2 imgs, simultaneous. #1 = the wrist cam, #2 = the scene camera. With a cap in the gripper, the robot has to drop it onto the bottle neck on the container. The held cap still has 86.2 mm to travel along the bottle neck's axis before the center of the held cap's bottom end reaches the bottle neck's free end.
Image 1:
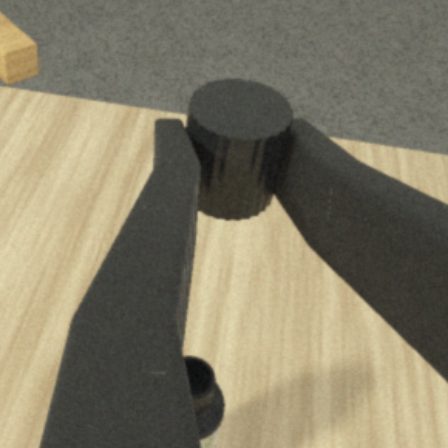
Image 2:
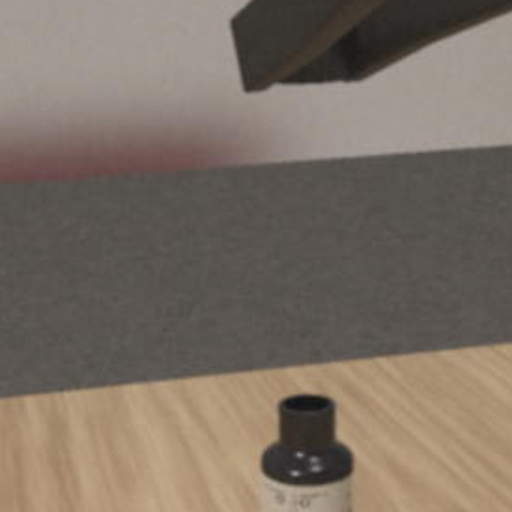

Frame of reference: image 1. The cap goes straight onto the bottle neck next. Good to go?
Yes. It's lined up and straight, so push it straight on.
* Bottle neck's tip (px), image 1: (191,376)
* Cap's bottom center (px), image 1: (226,187)
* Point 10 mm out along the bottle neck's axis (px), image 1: (194,359)
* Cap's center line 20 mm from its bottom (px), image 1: (238,119)
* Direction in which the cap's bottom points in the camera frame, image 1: [0.00, 0.74, 0.67]
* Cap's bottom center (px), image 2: (304,79)
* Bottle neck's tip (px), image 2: (306,403)
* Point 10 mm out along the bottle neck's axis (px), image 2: (306,368)
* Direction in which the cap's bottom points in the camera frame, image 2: [0.04, 0.94, 0.35]
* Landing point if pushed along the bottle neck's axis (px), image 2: (307,404)
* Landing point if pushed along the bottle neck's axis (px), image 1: (191,378)

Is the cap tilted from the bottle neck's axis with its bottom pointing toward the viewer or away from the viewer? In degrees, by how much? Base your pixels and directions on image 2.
0 degrees
